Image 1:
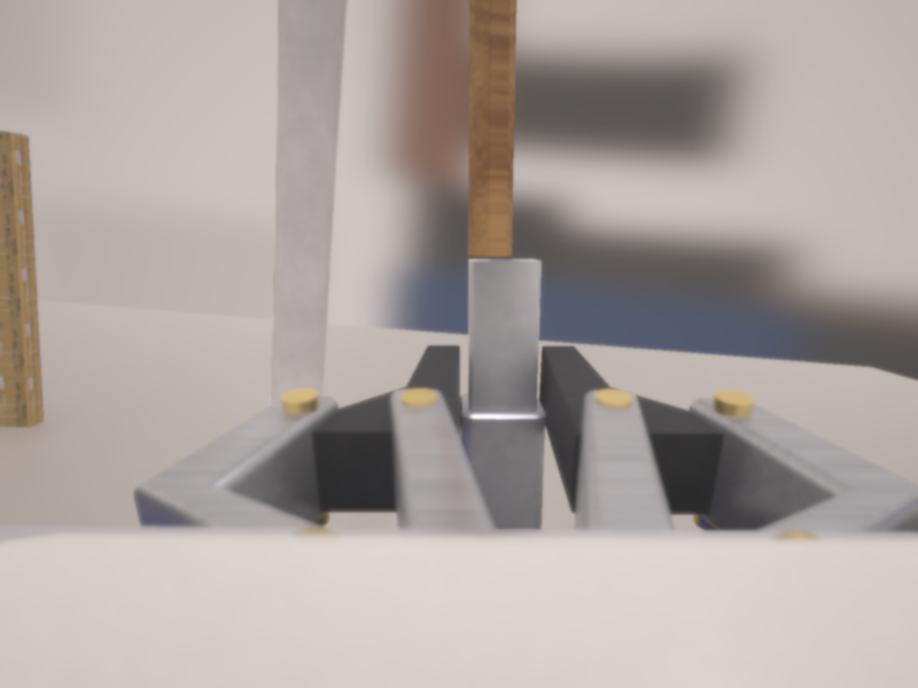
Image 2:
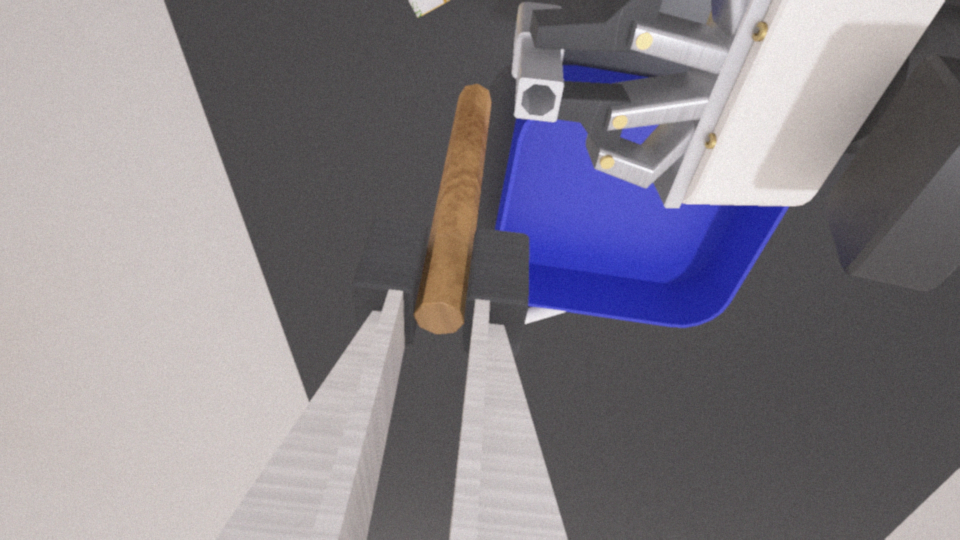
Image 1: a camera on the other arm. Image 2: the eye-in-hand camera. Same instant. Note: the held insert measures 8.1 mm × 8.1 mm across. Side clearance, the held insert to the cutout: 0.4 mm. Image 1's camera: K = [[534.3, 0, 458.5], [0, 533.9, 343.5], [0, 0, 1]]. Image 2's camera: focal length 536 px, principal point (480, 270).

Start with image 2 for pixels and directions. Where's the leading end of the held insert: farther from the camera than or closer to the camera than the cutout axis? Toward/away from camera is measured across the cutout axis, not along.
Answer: Farther

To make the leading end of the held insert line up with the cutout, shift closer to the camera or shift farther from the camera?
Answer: Closer

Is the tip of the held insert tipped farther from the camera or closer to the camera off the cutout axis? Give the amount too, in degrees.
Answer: 0.0°

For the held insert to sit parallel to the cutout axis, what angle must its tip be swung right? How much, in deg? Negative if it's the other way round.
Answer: 0.0

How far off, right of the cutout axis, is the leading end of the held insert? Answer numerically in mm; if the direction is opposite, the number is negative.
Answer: -17

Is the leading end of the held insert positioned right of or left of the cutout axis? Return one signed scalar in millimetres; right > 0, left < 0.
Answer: -17

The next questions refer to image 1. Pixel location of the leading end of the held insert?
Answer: (489, 256)

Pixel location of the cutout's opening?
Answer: (503, 260)

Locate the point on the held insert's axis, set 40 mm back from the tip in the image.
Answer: (492, 39)

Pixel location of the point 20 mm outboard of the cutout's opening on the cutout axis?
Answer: (505, 135)

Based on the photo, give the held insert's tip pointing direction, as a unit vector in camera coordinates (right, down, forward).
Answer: [0.00, 0.98, 0.19]

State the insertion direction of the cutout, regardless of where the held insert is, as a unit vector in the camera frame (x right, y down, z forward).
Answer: [0.00, 0.98, 0.19]

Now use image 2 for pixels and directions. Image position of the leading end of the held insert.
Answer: (475, 98)

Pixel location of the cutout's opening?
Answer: (538, 100)

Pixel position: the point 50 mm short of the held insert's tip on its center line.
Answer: (455, 218)

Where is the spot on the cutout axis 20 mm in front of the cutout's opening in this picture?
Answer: (538, 141)

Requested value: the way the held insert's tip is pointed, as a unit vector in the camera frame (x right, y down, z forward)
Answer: [0.07, -0.71, 0.70]

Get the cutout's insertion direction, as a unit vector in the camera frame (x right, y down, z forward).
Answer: [0.07, -0.71, 0.70]

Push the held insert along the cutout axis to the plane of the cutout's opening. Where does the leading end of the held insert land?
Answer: (475, 98)

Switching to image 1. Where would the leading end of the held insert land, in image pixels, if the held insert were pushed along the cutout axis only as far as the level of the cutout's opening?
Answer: (489, 257)

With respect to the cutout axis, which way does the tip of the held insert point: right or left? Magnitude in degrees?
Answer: 0.0°

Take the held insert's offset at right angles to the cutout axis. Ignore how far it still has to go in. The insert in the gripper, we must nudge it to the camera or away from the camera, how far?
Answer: To the camera, 17 mm.

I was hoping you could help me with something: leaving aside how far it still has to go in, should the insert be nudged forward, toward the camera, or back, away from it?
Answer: forward

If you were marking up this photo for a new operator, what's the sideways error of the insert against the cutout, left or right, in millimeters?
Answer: Left, 2 mm

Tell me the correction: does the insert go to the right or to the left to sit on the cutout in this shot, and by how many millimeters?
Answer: To the right, 2 millimeters
